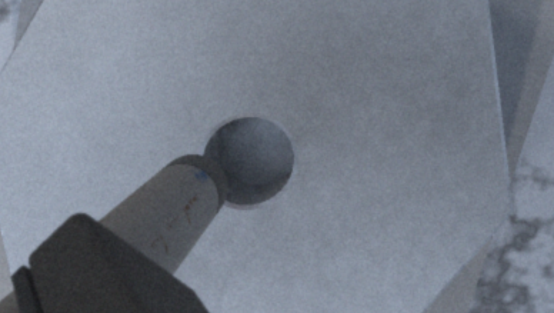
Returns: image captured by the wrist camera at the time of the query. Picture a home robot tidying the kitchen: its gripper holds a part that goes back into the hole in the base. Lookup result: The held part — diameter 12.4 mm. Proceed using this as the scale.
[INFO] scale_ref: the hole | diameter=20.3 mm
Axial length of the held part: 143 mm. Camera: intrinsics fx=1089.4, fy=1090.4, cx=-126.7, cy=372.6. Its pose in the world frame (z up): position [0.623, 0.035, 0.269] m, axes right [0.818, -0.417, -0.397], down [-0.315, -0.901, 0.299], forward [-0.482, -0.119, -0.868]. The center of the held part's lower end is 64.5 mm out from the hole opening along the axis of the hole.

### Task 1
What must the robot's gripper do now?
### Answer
Shift the part 4 mm to the right and 4 mm toward the bottom of the picture. Then guide it straight in.
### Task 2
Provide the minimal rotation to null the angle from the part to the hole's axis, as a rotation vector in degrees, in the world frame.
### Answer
[0, 0, 0]
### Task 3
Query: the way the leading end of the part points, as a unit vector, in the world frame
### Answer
[0.00, 0.00, -1.00]
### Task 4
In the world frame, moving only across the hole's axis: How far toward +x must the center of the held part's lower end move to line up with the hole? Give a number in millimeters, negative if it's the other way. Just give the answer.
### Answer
2
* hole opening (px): [246, 162]
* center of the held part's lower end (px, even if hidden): [192, 188]
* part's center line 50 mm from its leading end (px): [141, 242]
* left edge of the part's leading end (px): [163, 186]
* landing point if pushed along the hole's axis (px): [232, 145]
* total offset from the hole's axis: 5 mm
